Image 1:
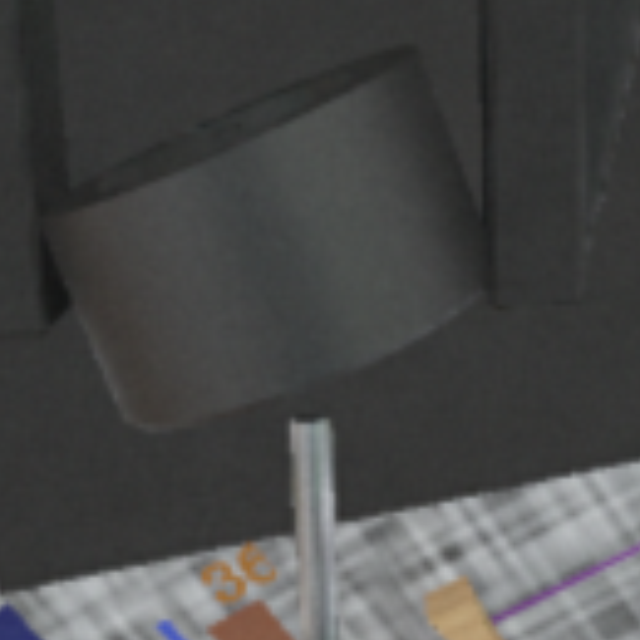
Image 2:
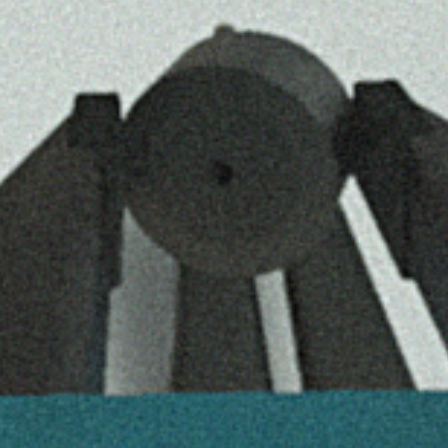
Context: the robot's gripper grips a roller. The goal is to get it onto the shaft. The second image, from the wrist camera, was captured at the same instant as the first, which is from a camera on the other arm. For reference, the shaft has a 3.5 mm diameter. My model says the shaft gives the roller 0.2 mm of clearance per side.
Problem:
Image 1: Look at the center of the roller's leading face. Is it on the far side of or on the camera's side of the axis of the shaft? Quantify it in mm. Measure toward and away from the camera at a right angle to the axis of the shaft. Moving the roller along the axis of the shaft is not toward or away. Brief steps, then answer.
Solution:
Image 1: leading end at (308, 346), shaft at (310, 418)
Image 2: leading end at (253, 127), shaft at (251, 134)
Let g be the gap along the axis, d the offset away from image 1's camera, and s the offset to the right in image 1
s ≈ 0.1 mm
In image 1 it looks 6.2 mm out along the axis: 0.97 g + 0.23 d = 6.2
In image 2 it looks -1.1 mm out along the axis: 0.34 g - 0.93 d + 0.15 s = -1.1
Solving: g = 5.6 mm, d = 3.3 mm
Answer: Far side, 3.3 mm
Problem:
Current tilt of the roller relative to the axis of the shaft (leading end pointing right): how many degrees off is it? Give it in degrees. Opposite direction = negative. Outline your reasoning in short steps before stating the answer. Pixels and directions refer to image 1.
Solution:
Leading end at (308, 346)
10 mm back along its center line: (265, 240)
If it were straight, that would be at (303, 230)
The difference has a component of 38.1 px left
At about 11.83 px/mm, that's 38.1 / 11.83 = 3.2 mm
Its tail end leans asin(3.2 / 10) = 19° that way, so its leading end points right
Answer: 19
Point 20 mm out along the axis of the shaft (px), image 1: (300, 183)
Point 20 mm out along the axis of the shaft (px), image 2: (263, 178)
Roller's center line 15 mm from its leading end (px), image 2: (230, 161)
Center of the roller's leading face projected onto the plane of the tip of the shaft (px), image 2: (250, 117)
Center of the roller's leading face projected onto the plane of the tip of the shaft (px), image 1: (310, 409)
